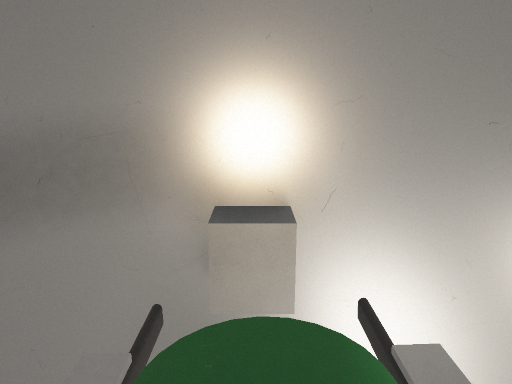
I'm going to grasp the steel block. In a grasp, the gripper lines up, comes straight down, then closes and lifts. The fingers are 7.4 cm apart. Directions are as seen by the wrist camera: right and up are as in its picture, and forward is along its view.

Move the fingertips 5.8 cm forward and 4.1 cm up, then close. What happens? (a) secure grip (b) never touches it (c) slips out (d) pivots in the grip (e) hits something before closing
c
